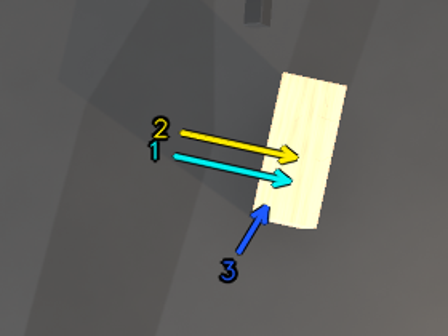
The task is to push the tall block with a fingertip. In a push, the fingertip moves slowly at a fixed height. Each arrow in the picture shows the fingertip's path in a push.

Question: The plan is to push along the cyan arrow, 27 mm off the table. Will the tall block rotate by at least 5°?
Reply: Yes
